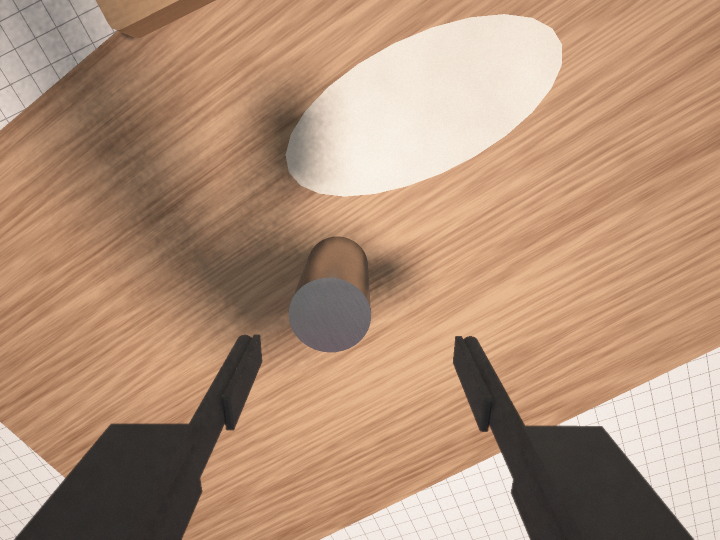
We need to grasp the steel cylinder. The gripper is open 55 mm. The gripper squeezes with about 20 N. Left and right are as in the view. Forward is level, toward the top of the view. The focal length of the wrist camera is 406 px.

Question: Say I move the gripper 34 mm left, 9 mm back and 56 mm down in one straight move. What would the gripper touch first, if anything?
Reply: The steel cylinder
